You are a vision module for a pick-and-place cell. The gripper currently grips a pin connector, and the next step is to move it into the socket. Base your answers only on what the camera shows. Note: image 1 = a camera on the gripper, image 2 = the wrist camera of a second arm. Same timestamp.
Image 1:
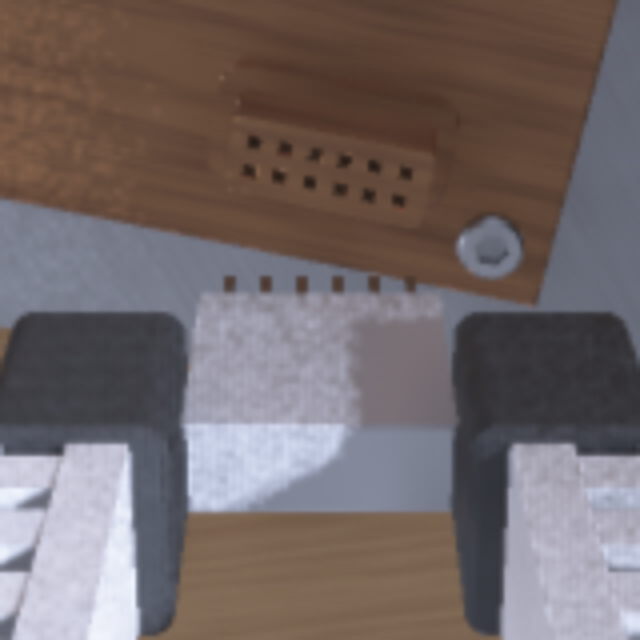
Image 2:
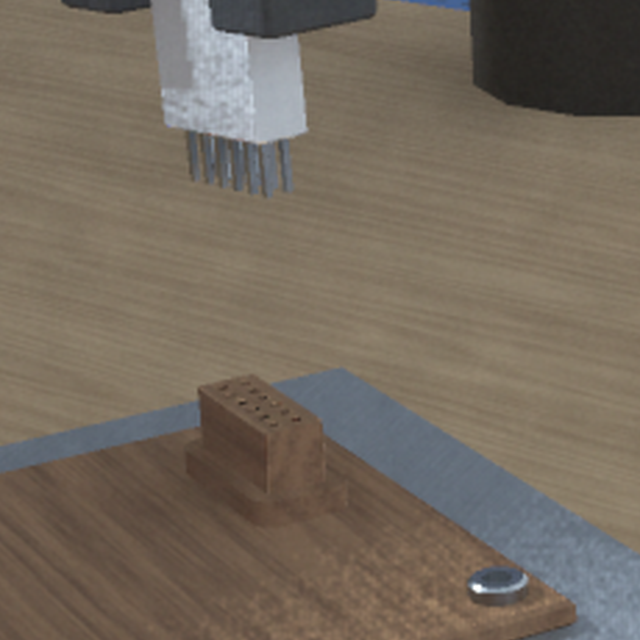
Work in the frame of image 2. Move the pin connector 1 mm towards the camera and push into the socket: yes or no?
No. Tilt the pin connector's back end 3.7 deg towards the camera, pivoting on its tip. Turn it 10.8 deg clockwise, as seen from its back end. Then make that move, and slide it straight in.
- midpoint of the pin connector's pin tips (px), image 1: (319, 296)
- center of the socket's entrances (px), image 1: (327, 172)
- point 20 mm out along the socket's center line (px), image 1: (310, 268)
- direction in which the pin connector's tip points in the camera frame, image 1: [0.00, -0.43, 0.90]
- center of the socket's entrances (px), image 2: (258, 403)
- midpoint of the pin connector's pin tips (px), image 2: (241, 186)
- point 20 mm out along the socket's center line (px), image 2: (243, 220)
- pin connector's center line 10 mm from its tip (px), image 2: (231, 89)
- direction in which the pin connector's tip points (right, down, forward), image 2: [0.07, 0.94, 0.34]
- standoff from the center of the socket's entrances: 23 mm
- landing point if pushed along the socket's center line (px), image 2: (259, 399)
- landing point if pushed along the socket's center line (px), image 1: (338, 181)
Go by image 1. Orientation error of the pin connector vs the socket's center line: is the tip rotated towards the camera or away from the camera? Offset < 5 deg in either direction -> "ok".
ok
